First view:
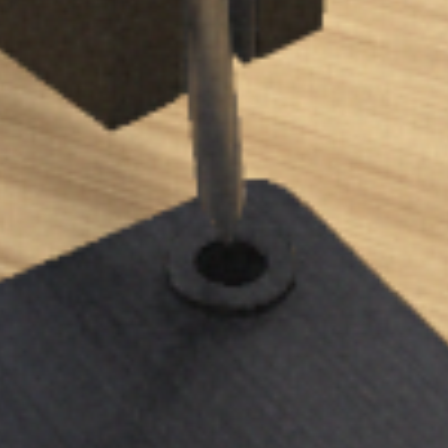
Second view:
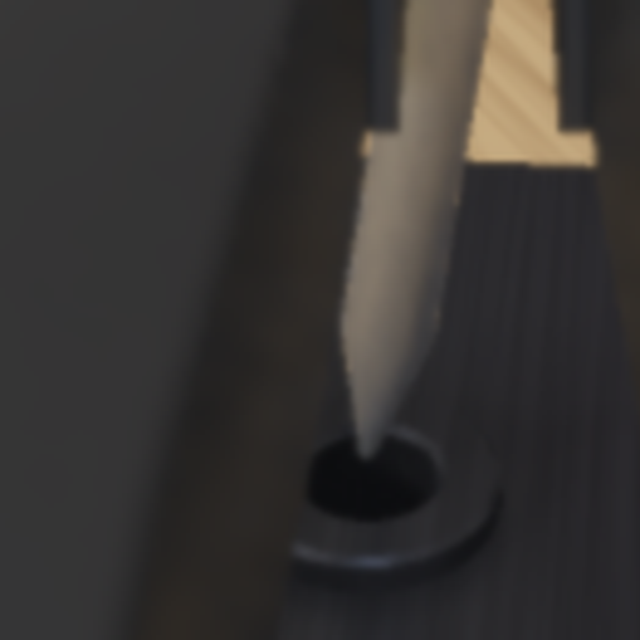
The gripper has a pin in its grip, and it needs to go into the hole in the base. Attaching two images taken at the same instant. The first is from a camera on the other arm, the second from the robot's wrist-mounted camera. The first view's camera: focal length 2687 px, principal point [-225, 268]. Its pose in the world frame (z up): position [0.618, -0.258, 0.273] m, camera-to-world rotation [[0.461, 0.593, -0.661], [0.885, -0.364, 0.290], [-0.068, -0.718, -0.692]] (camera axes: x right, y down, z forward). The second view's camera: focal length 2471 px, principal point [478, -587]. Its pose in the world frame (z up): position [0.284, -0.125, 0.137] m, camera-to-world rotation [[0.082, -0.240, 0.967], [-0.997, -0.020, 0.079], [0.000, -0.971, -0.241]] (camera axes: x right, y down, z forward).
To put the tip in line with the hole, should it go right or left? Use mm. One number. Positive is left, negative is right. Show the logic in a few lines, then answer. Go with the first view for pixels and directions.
Tip at [226, 242], hole at [230, 259]
Gap along the axis ≈ 2.1 mm
Pushed straight in, it lands at [225, 254]
Its miss has a component of 5.0 px left
Scale that way ≈ 7.98 px/mm
Offset = 5.0 / 7.98 = 0.6 mm
Answer: -0.6

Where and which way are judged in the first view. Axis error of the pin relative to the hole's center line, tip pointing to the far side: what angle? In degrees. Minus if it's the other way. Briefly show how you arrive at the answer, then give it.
If it were straight, the pin would be seen about 47° from end-on
It's seen about 40° from end-on
Its top leans 47 - 40 = 7° to the near side, so its tip points to the far side
Answer: 7

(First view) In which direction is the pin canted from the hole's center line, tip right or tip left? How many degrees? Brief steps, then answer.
Tip at [226, 242]
30 mm back along its center line: [209, 79]
If it were straight, that would be at [238, 60]
The difference has a component of 27.4 px left
At about 8.54 px/mm, that's 27.4 / 8.54 = 3.2 mm
Its top leans asin(3.2 / 30) = 6° that way, so its tip points right
Answer: Right, 6°
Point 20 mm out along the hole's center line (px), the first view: [238, 141]
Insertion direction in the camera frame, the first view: [0.07, 0.72, 0.69]
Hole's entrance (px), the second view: [370, 470]
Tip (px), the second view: [367, 453]
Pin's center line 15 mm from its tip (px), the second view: [403, 241]
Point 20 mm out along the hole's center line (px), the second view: [366, 188]
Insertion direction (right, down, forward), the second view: [0.00, 0.97, 0.24]
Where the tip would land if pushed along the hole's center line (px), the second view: [367, 481]
